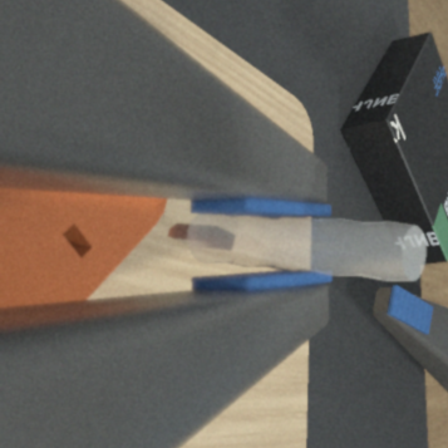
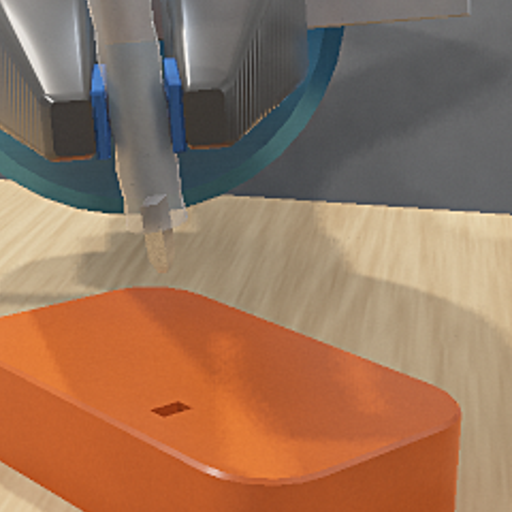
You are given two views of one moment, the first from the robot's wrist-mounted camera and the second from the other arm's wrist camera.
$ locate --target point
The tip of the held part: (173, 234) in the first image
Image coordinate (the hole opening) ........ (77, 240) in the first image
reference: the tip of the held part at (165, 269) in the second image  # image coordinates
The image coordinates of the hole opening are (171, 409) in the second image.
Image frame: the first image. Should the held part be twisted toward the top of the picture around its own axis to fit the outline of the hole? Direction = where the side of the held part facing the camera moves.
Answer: Yes

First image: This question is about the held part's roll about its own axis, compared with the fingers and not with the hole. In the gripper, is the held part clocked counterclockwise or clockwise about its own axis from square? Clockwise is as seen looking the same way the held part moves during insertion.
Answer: Clockwise

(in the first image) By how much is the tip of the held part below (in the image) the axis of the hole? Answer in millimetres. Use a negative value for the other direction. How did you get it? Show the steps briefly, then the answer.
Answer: Leading end at (173, 234), hole at (77, 240)
Gap along the axis ≈ 19.2 mm
Pushed straight in, it lands at (79, 248)
Its miss has a component of 8.1 px toward the bottom of the picture
Scale that way ≈ 6.27 px/mm
Offset = 8.1 / 6.27 = 1.3 mm
=> 1.3

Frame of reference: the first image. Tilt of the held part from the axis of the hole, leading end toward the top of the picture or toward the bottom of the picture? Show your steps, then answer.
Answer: Leading end at (173, 234)
30 mm back along its center line: (350, 248)
If it were straight, that would be at (348, 207)
The difference has a component of 40.2 px toward the bottom of the picture
At about 7.4 px/mm, that's 40.2 / 7.4 = 5.4 mm
Its rear end leans asin(5.4 / 30) = 10° that way, so its leading end points toward the top of the picture
=> Up
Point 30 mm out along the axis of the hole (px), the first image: (231, 216)
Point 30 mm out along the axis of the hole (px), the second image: (177, 187)
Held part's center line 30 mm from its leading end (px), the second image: (126, 40)
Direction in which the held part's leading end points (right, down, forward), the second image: [0.14, 0.96, 0.23]
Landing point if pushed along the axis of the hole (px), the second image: (161, 409)
